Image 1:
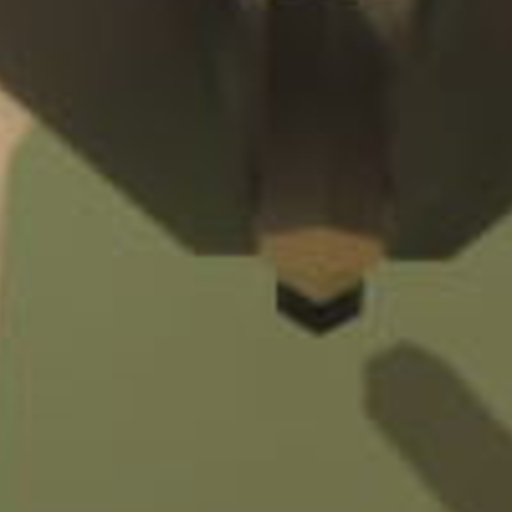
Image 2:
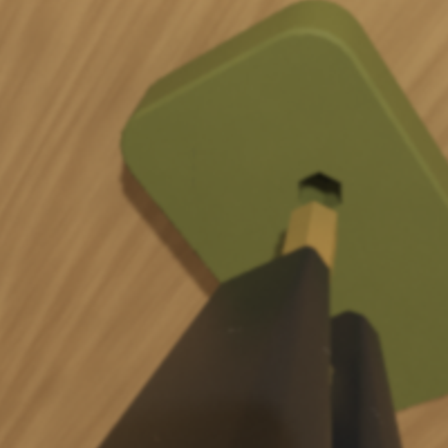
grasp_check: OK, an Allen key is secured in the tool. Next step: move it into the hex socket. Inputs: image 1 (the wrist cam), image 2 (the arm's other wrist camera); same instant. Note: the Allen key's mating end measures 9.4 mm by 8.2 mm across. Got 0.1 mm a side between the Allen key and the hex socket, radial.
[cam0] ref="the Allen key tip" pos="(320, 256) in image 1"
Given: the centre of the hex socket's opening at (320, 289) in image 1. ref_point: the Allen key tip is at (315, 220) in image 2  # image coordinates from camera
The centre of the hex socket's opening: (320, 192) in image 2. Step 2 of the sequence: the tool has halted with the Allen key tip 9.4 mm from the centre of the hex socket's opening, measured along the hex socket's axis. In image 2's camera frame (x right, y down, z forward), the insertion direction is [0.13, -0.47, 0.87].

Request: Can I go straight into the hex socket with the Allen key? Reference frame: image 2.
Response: Yes. It's lined up and straight, so guide it straight in.
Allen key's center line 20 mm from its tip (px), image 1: (322, 171)
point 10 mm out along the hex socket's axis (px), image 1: (320, 255)
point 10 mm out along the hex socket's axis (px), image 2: (314, 222)
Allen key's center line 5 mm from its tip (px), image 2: (312, 237)
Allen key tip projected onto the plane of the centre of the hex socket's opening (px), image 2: (320, 192)
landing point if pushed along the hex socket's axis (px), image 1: (320, 288)
